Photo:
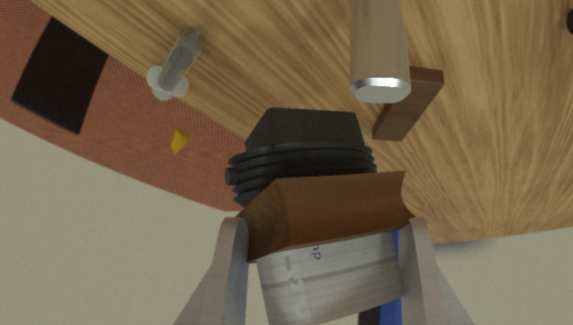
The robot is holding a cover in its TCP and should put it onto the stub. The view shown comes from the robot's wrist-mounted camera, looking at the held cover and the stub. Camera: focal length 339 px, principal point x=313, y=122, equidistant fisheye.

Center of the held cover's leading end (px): x=299, y=127
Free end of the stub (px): x=380, y=94
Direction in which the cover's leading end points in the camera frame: [-0.21, -0.88, 0.42]
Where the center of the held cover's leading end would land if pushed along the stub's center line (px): x=303, y=86
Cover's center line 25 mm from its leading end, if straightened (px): x=292, y=201

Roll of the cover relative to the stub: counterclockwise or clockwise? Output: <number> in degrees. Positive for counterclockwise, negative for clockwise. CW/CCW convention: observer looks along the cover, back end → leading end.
-31

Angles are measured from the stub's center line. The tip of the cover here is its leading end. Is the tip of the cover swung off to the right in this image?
No.

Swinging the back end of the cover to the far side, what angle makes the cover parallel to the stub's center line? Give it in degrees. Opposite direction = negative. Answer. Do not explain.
-1

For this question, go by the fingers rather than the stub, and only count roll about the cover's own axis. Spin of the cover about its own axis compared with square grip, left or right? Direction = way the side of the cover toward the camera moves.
Right

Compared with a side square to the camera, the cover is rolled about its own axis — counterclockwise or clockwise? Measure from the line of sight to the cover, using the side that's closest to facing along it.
Clockwise

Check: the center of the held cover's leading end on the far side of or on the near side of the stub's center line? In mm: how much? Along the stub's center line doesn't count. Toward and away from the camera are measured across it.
Near side, 4 mm

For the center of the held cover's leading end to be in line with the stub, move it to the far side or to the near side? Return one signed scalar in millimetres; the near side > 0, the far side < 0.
-4

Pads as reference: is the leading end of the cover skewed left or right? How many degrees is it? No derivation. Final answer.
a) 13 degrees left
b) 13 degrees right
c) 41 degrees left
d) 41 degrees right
a
